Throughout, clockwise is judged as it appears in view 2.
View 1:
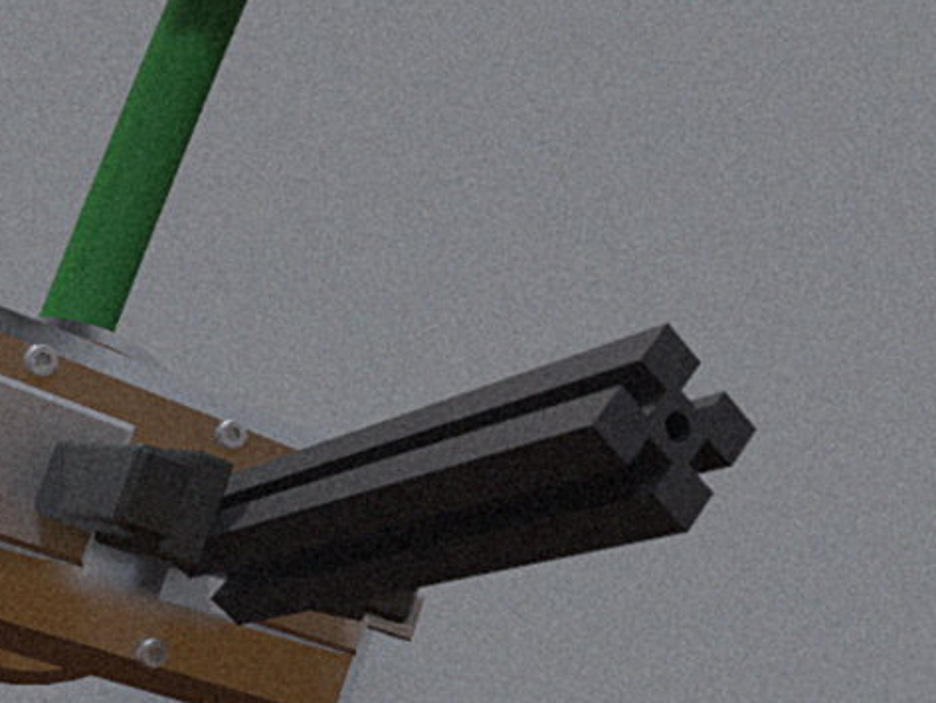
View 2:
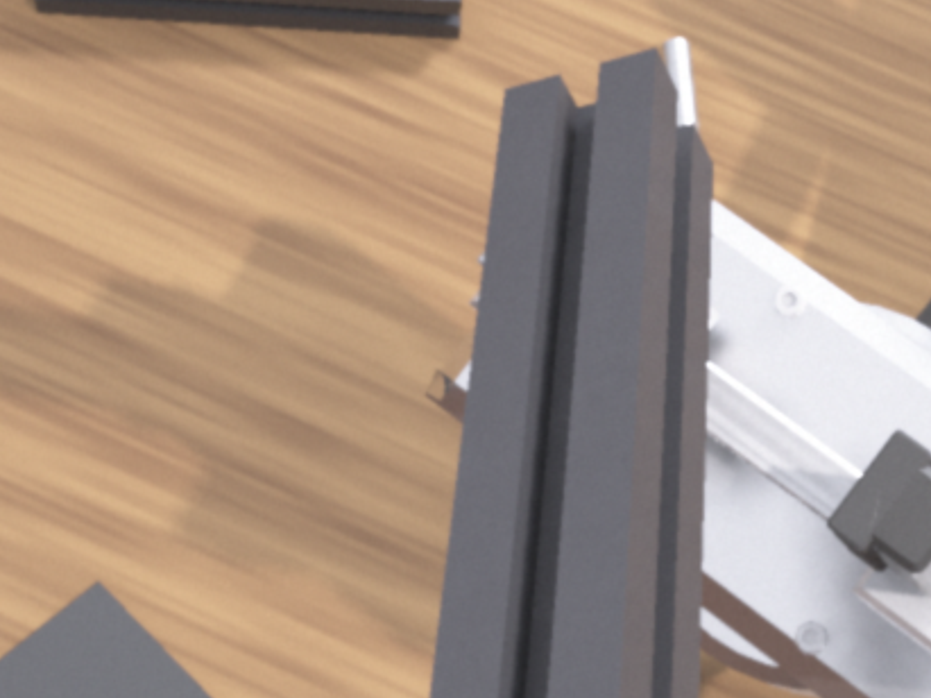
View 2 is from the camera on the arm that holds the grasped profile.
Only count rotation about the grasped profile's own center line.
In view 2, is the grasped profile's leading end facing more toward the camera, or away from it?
away

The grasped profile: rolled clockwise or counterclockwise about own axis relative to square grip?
counterclockwise
